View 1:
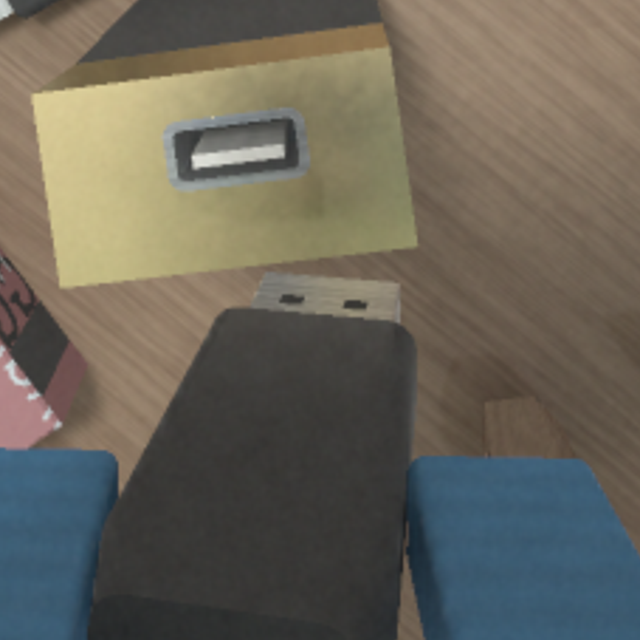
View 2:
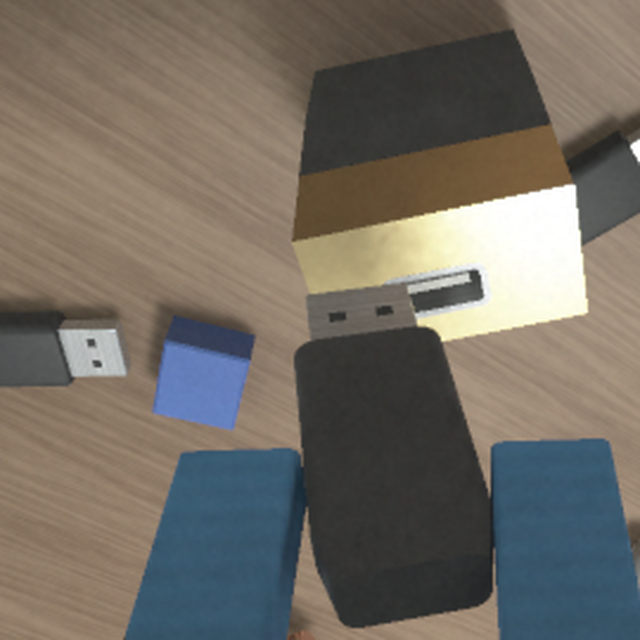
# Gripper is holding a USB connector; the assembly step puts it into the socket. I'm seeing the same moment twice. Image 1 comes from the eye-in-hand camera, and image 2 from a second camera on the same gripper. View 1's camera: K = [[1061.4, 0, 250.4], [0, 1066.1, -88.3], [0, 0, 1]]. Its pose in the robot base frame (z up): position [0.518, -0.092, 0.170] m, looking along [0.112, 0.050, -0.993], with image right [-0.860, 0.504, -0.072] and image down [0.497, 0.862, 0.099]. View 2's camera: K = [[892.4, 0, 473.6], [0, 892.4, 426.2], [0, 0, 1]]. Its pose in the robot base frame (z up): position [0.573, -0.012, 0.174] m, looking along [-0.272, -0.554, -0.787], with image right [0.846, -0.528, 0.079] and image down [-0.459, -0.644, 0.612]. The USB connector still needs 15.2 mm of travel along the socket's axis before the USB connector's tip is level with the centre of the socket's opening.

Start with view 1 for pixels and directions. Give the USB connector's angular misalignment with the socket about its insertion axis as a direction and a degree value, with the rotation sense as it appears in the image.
clockwise 8.8 deg
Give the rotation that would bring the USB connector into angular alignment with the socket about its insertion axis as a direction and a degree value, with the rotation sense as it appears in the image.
anticlockwise 8.8 deg
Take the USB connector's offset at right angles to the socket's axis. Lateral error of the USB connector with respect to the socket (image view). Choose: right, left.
Right
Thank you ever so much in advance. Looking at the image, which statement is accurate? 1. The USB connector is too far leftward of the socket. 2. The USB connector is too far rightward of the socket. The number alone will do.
2
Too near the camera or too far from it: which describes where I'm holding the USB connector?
Too far from it.
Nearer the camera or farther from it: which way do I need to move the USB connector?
Nearer the camera.
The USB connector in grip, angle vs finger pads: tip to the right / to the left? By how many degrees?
right, 10.3 degrees
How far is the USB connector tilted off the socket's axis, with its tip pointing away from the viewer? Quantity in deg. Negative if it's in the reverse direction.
-2.2
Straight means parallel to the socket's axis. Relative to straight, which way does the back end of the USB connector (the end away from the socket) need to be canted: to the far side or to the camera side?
Camera side
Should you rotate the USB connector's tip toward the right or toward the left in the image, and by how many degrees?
Toward the left, 6.2°
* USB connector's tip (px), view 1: [331, 301]
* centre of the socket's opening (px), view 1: [236, 149]
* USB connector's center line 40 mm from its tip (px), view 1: [237, 617]
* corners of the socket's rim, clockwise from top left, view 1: [171, 132], [293, 116], [300, 167], [179, 182]
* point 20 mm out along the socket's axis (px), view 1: [213, 208]
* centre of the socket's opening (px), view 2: [437, 292]
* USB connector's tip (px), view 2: [357, 303]
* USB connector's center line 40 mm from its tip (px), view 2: [407, 553]
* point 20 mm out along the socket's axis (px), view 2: [447, 383]
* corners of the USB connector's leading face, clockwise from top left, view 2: [304, 293], [406, 280], [408, 312], [309, 325]
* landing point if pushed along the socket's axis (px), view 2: [358, 238]
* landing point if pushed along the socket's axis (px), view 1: [332, 243]
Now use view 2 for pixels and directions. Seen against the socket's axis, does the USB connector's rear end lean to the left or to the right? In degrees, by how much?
right, 6.5 degrees
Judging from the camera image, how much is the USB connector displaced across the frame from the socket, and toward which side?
10.3 mm toward the left
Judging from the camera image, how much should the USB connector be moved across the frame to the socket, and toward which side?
10.3 mm toward the right
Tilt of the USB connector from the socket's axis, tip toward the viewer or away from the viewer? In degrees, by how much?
away, 1.4 degrees
